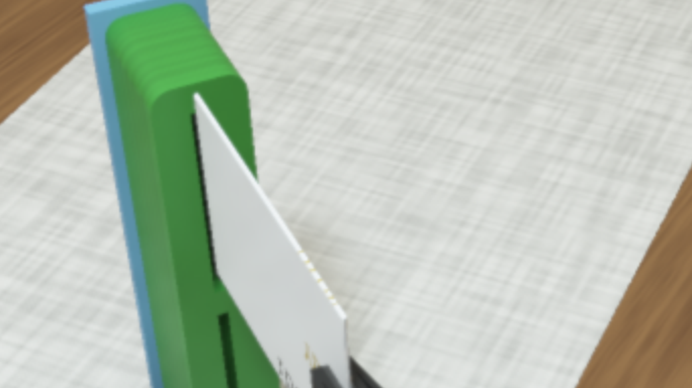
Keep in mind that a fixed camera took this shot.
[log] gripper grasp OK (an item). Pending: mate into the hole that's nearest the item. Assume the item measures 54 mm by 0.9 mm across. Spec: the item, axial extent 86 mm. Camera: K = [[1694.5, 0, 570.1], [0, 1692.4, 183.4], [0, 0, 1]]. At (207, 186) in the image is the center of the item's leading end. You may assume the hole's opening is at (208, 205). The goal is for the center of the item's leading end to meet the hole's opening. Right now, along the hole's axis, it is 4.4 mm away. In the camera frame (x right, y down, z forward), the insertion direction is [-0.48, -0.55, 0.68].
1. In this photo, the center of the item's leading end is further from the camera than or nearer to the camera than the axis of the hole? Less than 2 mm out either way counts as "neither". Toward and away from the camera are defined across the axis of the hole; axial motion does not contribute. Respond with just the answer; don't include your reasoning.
nearer

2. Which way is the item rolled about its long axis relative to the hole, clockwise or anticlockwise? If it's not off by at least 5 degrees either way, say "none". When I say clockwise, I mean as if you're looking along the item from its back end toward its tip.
none

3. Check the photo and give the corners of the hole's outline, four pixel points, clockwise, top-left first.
(190, 114), (202, 111), (225, 289), (214, 293)

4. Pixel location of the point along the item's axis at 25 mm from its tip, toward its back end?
(245, 245)

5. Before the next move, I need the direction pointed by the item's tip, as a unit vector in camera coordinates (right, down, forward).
[-0.49, -0.55, 0.68]

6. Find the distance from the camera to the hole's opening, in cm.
42.5 cm

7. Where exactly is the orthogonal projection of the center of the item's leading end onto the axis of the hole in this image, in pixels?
(214, 215)

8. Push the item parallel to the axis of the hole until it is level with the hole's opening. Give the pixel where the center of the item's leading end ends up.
(201, 176)
